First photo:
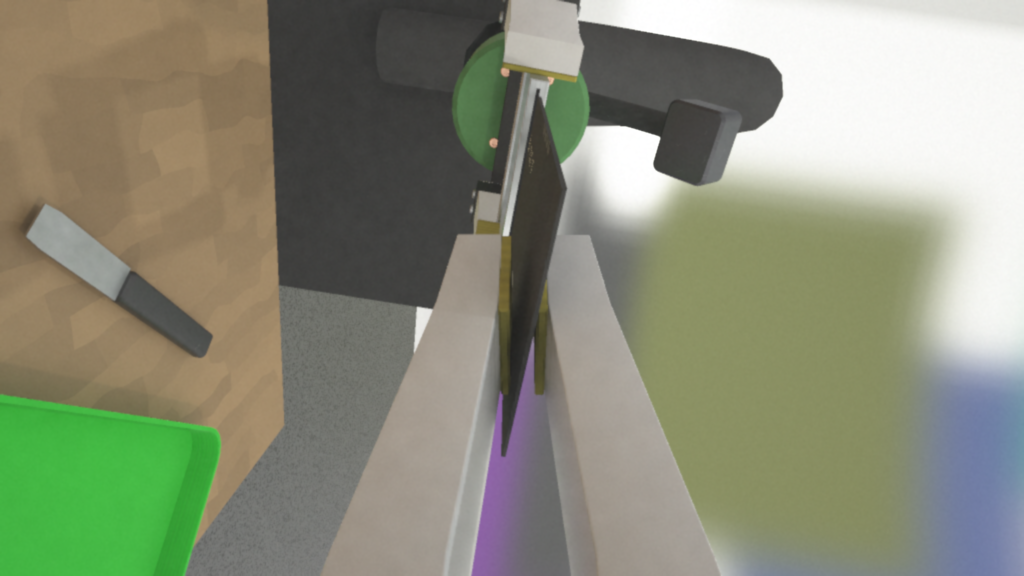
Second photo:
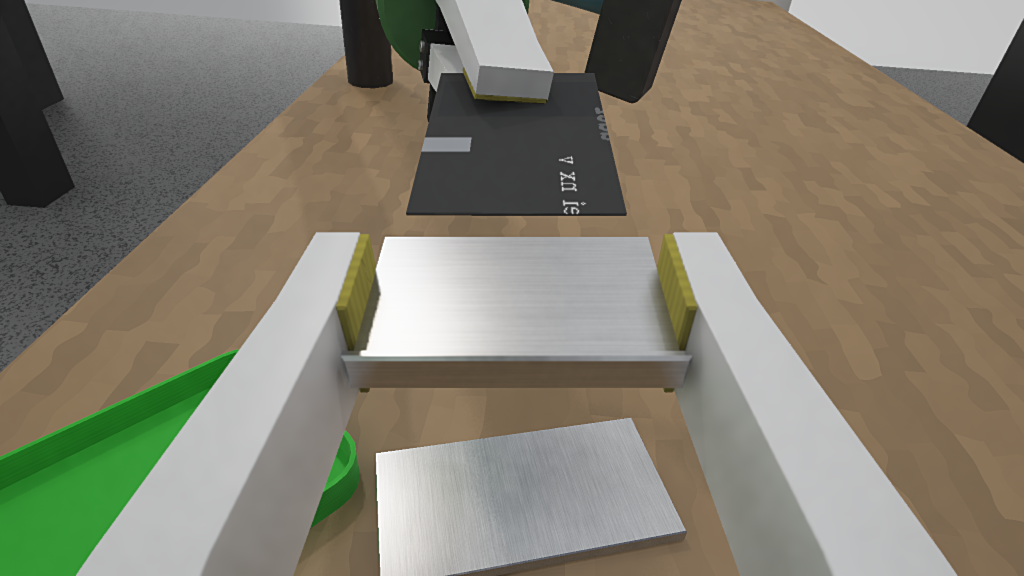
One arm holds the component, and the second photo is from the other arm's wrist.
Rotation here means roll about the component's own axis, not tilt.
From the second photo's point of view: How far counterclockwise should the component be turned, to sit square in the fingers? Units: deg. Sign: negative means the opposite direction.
-10
